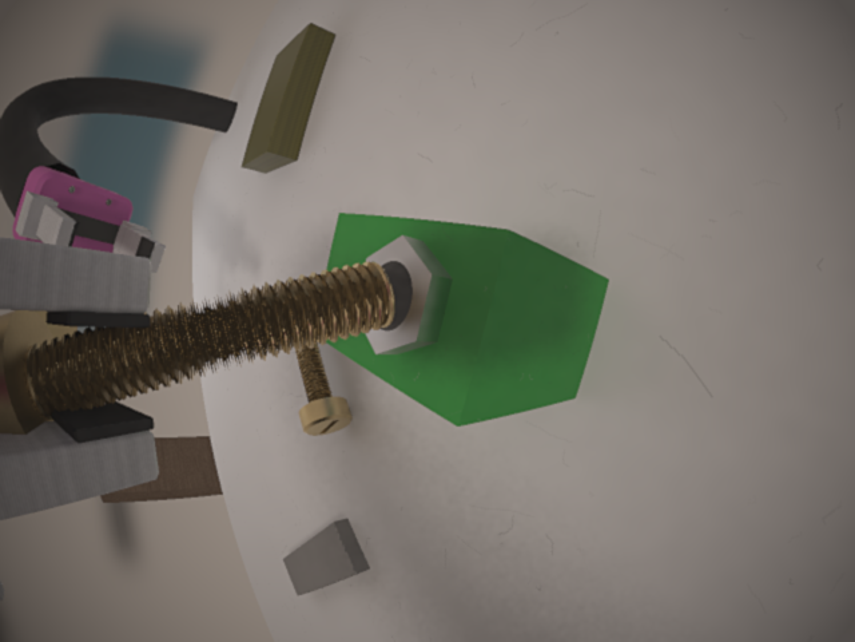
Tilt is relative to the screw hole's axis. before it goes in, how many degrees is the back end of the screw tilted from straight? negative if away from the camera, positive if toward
-10.5°
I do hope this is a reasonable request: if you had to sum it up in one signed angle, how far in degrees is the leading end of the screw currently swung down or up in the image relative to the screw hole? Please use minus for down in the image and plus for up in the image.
+18.8°
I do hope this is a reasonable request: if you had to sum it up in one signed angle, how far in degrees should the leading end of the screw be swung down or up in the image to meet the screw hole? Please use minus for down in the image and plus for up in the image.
-18.8°
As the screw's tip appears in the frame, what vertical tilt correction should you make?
Tip tilted down
